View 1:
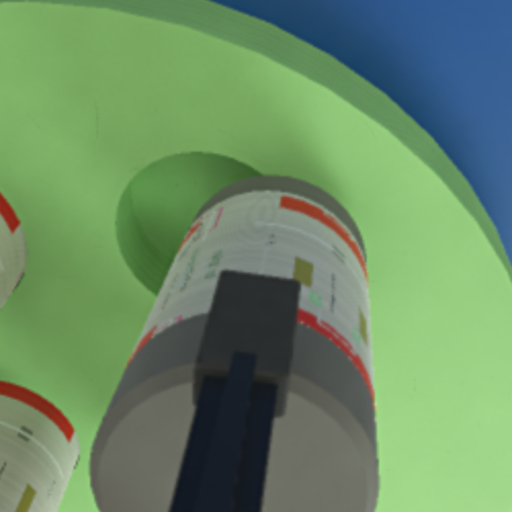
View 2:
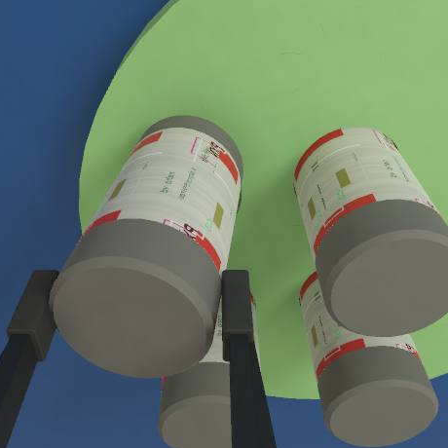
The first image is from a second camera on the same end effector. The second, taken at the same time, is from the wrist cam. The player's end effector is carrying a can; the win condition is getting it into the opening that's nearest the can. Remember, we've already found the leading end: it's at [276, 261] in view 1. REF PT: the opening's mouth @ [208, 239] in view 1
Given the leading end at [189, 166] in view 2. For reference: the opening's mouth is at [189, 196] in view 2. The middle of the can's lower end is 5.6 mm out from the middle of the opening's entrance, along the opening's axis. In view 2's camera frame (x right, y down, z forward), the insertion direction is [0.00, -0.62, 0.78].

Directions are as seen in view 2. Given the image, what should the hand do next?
Tilt the can's back end 8° right, pivoting on its leading end. Move the can 1.3 mm right and 18.6 mm away from the camera. Then push it straight in.
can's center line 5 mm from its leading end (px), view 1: [275, 269]
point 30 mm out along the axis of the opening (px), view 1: [189, 300]
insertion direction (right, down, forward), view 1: [0.00, -0.62, 0.78]
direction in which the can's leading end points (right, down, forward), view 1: [-0.02, -0.52, 0.86]
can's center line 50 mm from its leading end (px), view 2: [164, 231]
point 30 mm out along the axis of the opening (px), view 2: [187, 234]
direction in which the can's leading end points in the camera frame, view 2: [0.13, -0.62, 0.78]
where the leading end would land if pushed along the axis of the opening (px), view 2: [189, 160]
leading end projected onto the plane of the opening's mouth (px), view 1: [278, 251]
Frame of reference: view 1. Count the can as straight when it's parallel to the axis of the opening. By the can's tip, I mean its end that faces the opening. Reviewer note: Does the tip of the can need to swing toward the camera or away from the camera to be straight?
The tip needs to swing 8° toward the camera.
